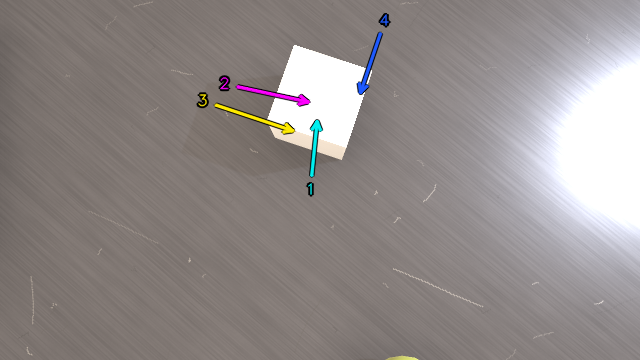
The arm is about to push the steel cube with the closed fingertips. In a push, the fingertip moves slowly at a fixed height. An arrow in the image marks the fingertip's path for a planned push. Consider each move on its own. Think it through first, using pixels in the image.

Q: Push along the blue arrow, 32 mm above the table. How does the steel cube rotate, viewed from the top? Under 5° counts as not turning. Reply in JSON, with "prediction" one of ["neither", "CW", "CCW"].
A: Center of mass: [319, 106]
Path: [380, 33] to [360, 92]
Looking along the push, its line passes 21 mm left of the center of mass.
Pushing on the left turns it clockwise.
Answer: {"prediction": "CW"}

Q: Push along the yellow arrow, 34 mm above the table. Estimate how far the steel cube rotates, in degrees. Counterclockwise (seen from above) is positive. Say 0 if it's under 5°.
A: Center of mass: [319, 106]
Path: [216, 105] to [292, 130]
Looking along the push, its line passes 21 mm right of the center of mass.
Pushing on the right turns it counterclockwise.
Answer: 30
